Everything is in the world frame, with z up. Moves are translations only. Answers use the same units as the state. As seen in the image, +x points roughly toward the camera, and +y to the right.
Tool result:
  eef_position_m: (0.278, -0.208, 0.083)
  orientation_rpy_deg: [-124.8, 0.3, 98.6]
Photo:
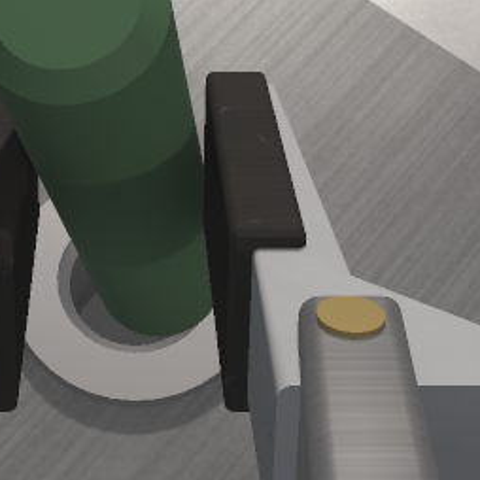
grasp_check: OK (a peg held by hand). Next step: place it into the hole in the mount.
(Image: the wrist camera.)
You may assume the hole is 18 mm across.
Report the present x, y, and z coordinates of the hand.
(0.278, -0.208, 0.083)
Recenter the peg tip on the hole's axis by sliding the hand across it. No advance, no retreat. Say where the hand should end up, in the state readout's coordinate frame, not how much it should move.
(0.272, -0.212, 0.083)
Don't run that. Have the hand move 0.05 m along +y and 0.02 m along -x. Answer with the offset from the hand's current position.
(-0.020, 0.050, 0.000)
